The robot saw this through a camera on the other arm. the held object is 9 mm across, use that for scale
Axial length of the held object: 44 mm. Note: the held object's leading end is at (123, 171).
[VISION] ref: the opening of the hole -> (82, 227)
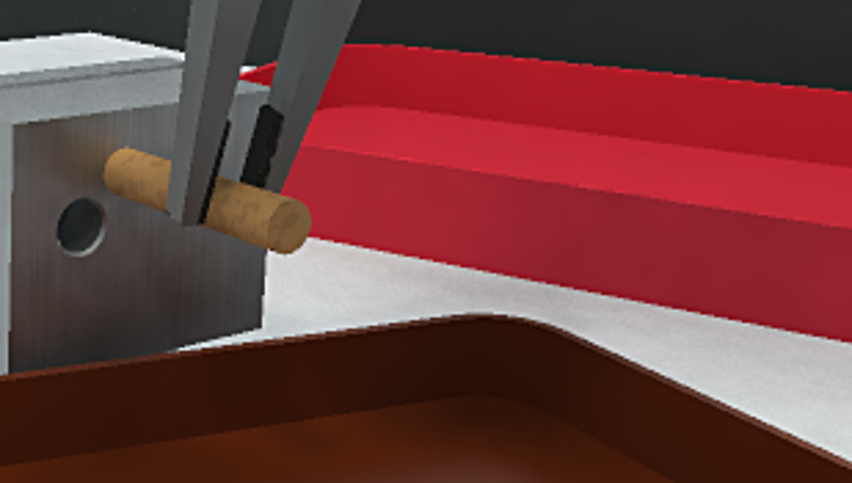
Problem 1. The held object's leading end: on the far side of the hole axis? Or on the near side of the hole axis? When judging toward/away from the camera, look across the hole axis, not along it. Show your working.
Tip at (123, 171), hole at (82, 227)
Gap along the axis ≈ 0.4 mm
Pushed straight in, it lands at (122, 171)
Its miss has a component of 17.3 px to the far side
Scale that way ≈ 4.15 px/mm
Offset = 17.3 / 4.15 = 4.2 mm
=> Far side
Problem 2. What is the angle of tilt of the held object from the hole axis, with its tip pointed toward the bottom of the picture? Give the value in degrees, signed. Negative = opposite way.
0
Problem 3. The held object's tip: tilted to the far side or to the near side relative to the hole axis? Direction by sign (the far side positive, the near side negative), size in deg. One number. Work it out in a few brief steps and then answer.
If it were straight, the held object would be seen about 41° from end-on
It's seen about 38° from end-on
Its rear end leans 41 - 38 = 3° to the near side, so its tip points to the far side
=> 3
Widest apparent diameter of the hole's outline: 55 px
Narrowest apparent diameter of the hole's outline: 42 px
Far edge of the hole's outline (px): (101, 234)
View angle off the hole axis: 40°
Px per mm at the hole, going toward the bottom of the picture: 5.4
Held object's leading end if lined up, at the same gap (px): (83, 227)
